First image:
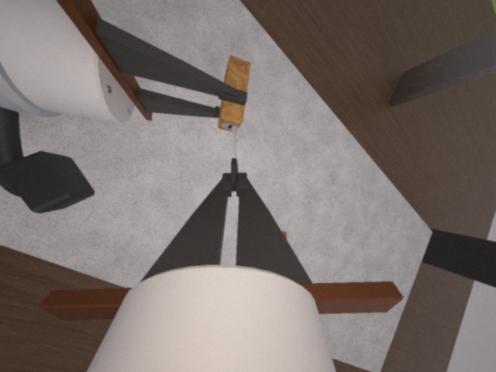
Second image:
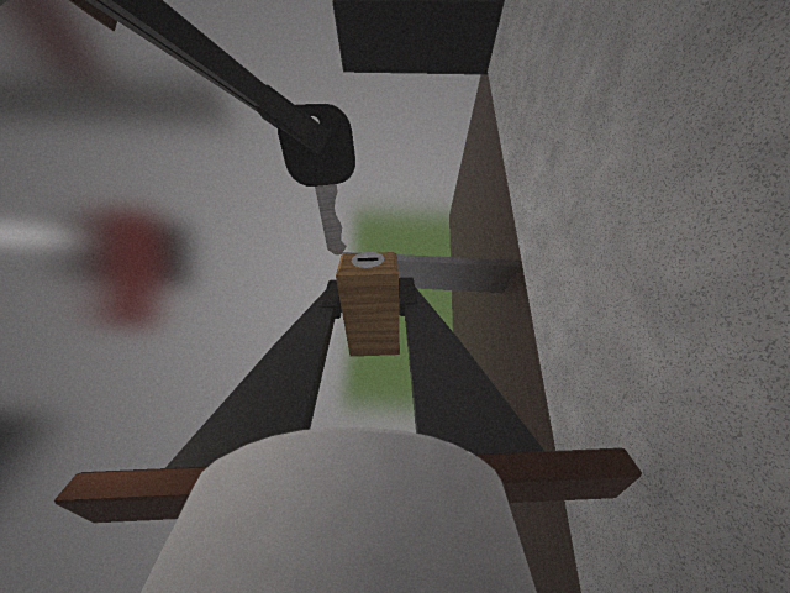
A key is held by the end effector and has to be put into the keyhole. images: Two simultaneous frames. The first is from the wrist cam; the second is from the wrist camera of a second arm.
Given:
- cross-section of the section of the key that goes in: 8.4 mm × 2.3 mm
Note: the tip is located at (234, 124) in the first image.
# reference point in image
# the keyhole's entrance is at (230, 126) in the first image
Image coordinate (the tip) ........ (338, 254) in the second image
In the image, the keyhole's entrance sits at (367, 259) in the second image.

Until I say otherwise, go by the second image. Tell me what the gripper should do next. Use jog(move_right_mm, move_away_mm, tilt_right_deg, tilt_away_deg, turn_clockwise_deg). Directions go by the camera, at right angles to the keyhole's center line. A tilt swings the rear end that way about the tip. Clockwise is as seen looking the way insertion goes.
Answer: jog(12.4, -3.1, 2, -8, 18)
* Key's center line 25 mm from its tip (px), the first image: (234, 155)
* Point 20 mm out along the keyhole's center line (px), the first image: (227, 149)
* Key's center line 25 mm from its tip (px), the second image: (327, 193)
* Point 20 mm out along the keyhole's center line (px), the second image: (363, 214)
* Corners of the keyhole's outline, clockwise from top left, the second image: (357, 258), (378, 257), (378, 260), (357, 261)
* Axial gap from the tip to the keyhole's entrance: 2.5 mm
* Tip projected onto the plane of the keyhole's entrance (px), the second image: (339, 259)
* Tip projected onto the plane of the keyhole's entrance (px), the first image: (234, 121)
